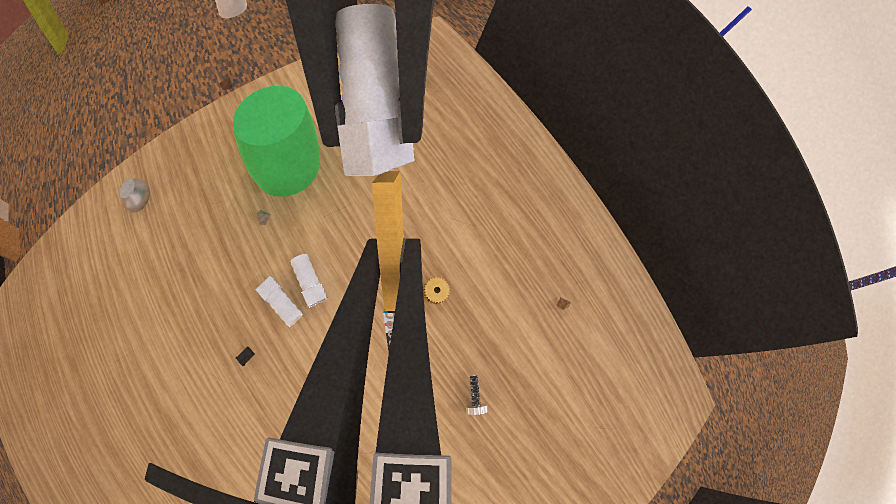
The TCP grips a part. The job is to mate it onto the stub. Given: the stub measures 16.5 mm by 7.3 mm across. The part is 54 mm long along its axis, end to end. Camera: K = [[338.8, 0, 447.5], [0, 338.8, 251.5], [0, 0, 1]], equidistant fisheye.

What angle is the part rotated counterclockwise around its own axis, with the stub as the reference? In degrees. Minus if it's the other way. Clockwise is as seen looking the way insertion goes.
-28

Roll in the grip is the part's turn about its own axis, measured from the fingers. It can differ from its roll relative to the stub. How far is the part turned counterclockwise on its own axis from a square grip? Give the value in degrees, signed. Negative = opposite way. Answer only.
-28

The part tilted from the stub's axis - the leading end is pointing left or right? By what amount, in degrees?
right, 4 degrees

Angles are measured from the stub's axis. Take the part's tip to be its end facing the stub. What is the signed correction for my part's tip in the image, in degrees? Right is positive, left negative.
-4°

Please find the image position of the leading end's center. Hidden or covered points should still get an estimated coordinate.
(380, 167)

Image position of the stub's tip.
(387, 176)

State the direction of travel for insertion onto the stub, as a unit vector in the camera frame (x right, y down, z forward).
[0.00, 0.89, 0.45]

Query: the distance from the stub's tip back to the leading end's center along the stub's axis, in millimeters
3.7 mm

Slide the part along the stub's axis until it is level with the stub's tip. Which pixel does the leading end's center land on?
(381, 178)

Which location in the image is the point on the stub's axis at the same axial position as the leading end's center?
(386, 166)
